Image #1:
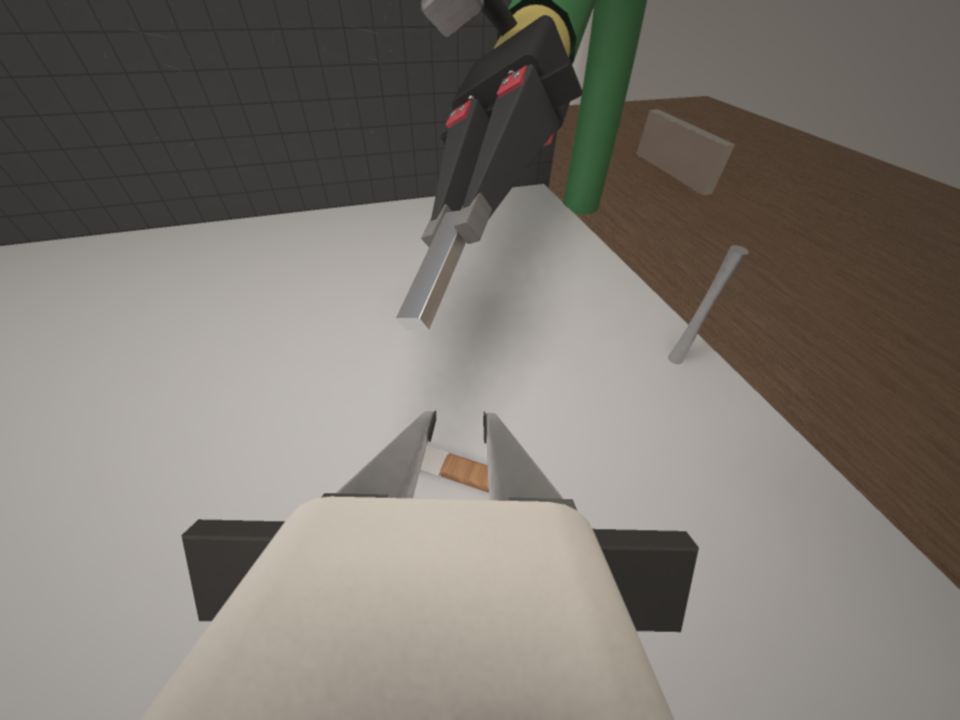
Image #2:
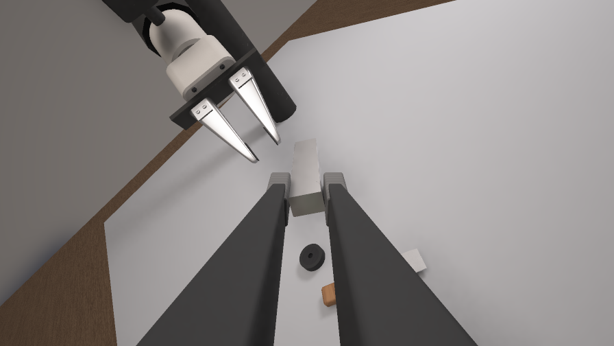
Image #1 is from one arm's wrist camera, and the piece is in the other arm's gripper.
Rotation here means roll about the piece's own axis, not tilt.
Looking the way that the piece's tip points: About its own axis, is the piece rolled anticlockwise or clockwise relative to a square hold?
anticlockwise
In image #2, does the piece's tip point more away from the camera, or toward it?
away
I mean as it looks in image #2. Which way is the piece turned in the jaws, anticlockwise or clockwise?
anticlockwise
